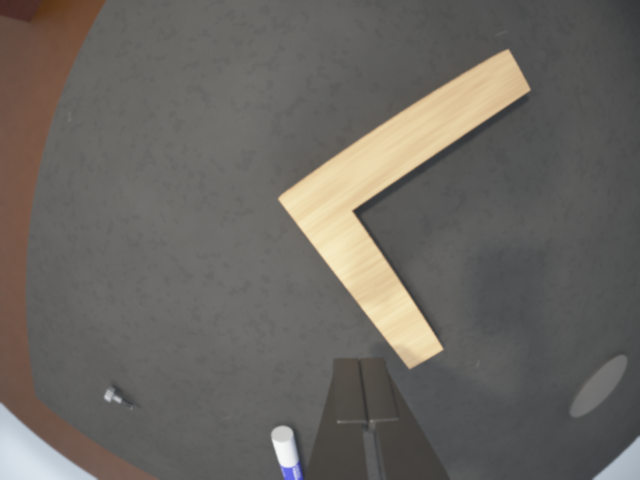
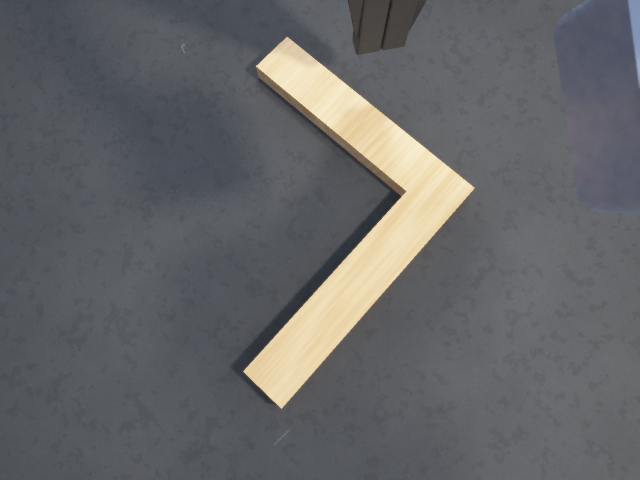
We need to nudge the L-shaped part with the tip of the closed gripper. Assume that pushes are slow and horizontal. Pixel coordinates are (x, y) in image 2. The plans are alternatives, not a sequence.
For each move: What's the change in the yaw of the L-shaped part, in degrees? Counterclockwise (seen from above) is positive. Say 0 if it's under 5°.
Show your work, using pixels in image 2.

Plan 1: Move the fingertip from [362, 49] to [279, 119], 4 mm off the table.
Center of mass: [354, 205]
Looking along the push, its line passes 60 mm right of the center of mass.
Pushing on the right turns it counterclockwise.
Answer: 26

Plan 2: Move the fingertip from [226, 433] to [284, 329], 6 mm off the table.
Center of mass: [354, 205]
The line of the push goes through the center of mass.
That leaves almost no lever to turn it.
Answer: 0

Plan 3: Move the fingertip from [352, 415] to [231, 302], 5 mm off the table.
Center of mass: [354, 205]
Looking along the push, its line passes 75 mm left of the center of mass.
Pushing on the left turns it clockwise.
Answer: -29
